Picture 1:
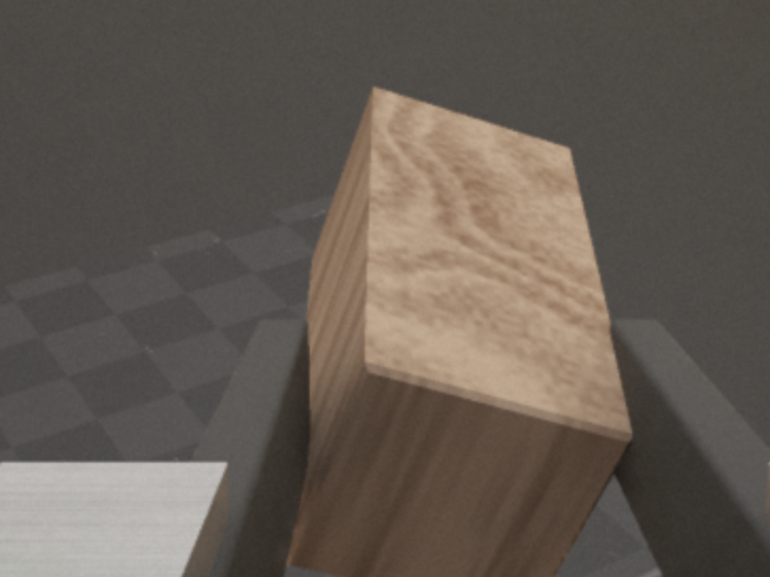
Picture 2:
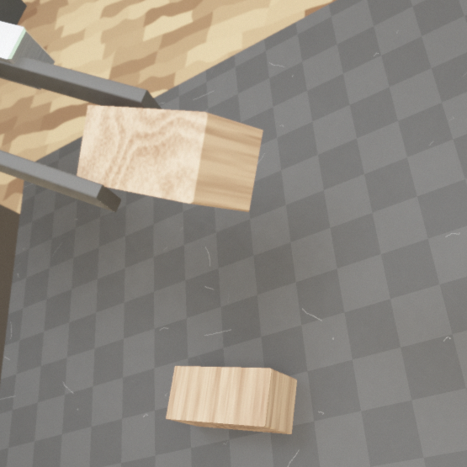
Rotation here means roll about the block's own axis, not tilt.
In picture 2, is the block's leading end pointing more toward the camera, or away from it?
toward
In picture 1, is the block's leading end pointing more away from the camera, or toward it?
away
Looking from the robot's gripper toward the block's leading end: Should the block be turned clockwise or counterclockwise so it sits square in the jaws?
counterclockwise
